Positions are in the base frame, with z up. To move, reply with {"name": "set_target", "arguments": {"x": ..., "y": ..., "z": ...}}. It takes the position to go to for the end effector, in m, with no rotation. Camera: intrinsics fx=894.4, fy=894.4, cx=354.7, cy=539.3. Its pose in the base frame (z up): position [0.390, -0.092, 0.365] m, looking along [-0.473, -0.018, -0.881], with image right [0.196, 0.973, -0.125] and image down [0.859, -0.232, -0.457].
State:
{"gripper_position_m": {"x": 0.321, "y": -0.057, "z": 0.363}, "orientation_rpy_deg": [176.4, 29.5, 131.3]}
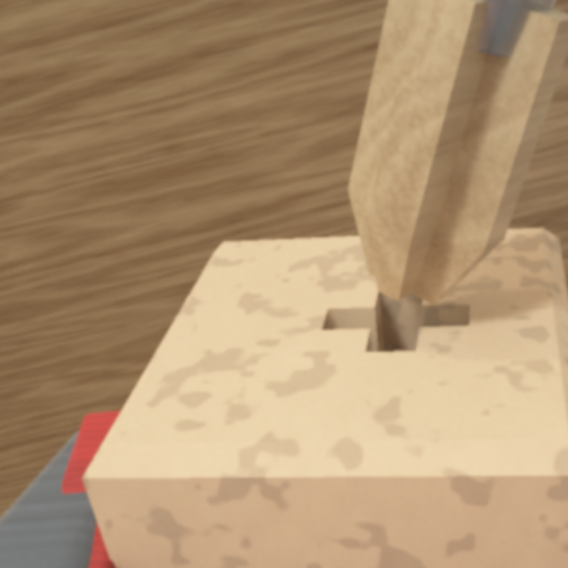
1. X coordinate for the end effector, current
0.321 m
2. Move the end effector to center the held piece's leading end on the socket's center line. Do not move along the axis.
{"name": "set_target", "arguments": {"x": 0.319, "y": -0.058, "z": 0.362}}
